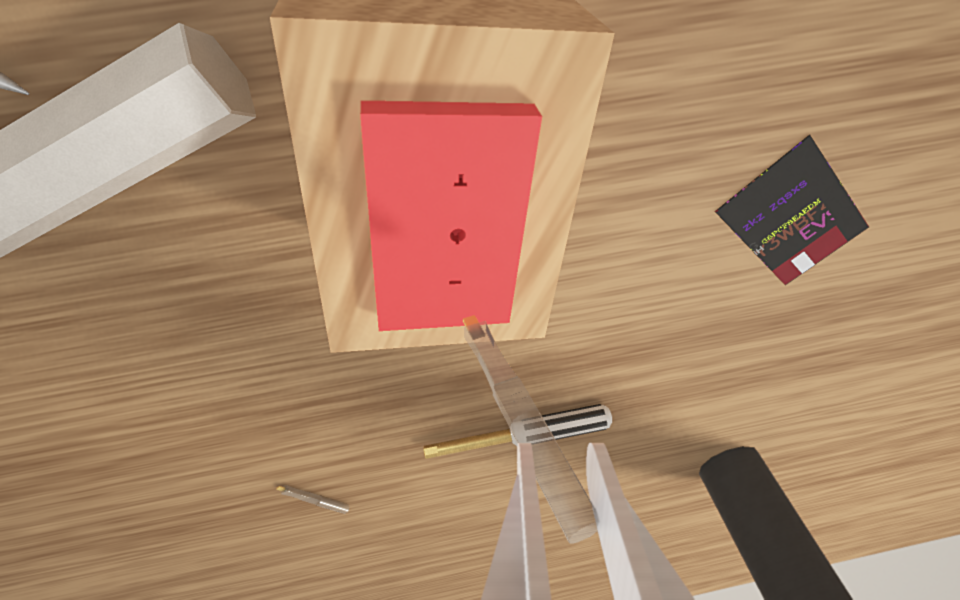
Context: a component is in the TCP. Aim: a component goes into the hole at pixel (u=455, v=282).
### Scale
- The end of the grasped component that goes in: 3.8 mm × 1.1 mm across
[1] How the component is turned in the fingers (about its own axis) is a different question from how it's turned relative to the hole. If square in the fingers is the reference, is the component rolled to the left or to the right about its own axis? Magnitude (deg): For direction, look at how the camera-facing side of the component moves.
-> Unclear from this view: somewhere between 3 degrees left and 25 degrees right. A closer look or another angle would help.

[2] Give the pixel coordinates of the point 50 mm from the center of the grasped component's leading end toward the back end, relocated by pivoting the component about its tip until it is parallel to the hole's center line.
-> [502, 481]

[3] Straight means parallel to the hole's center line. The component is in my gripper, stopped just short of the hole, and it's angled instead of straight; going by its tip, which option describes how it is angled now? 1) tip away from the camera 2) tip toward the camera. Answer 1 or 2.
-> 2

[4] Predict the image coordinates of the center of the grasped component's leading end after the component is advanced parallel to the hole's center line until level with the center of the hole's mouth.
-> [457, 264]

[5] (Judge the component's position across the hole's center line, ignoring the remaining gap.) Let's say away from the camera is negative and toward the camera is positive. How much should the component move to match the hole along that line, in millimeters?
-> -7.2 mm

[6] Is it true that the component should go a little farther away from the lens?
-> Yes

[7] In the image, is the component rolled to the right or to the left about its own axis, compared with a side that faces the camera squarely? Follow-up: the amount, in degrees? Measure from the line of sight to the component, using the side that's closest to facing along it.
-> Hard to tell from this view: probably between 3 degrees left and 25 degrees right. I'd look again from closer, or from another side.

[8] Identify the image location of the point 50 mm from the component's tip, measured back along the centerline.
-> [551, 469]

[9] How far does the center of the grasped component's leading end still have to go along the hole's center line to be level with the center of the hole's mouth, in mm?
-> 24.4 mm

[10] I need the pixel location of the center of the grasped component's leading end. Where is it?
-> [468, 318]

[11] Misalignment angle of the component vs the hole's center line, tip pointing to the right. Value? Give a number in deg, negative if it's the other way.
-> -13

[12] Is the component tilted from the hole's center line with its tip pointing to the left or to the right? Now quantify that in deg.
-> Left, 13 degrees

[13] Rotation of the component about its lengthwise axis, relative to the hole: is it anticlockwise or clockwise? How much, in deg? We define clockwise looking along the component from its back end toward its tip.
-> Hard to tell from this view: somewhere between 1 degree clockwise and 27 degrees anticlockwise. I'd look again from closer, or from another side.

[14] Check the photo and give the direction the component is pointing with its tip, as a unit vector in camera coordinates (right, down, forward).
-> [-0.39, -0.64, 0.66]

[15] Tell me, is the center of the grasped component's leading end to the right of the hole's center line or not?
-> Yes

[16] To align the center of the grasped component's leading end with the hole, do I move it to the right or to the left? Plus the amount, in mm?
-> Left, 1.9 mm
